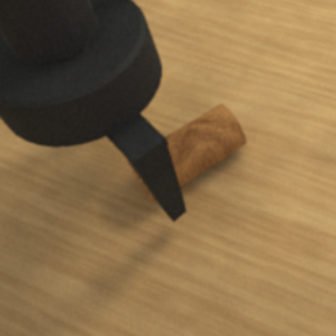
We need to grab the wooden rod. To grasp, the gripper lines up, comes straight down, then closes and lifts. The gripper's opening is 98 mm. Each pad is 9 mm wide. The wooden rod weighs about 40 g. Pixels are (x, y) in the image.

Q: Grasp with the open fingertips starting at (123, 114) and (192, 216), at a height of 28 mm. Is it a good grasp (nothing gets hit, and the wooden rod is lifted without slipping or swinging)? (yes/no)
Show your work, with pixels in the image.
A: Way in: clear.
The fingers overlap it by 6 mm from their tips.
They meet a corner or a slope.
That's too steep for friction to hold.
Answer: no
